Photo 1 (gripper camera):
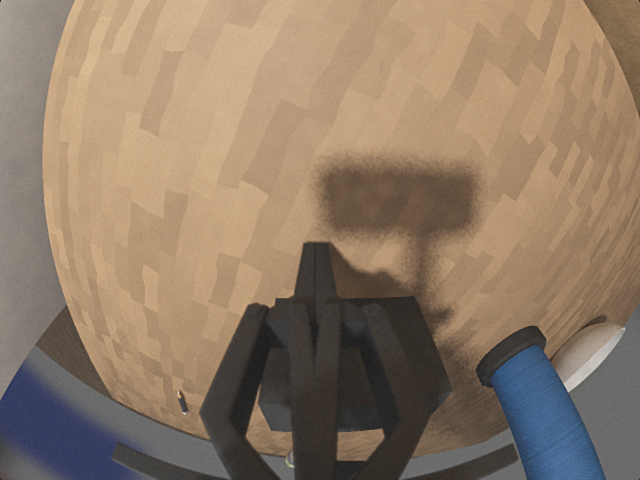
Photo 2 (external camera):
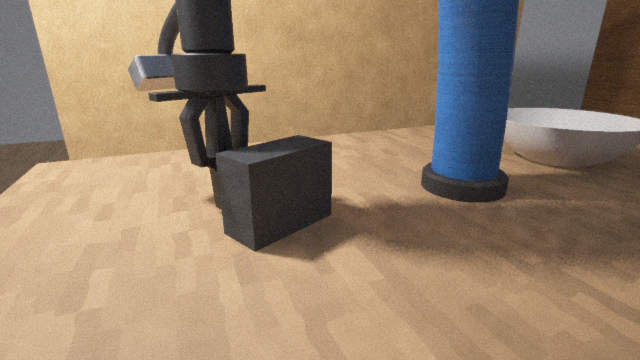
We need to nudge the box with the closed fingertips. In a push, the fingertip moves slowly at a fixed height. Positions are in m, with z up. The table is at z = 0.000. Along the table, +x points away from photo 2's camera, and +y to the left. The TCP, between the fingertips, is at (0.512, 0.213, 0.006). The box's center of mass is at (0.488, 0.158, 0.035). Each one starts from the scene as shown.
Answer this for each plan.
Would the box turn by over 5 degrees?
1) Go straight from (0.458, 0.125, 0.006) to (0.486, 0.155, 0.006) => No.
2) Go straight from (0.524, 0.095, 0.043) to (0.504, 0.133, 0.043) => No.
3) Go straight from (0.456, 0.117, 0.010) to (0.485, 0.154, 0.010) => No.
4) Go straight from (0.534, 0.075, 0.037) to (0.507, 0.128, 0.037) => No.
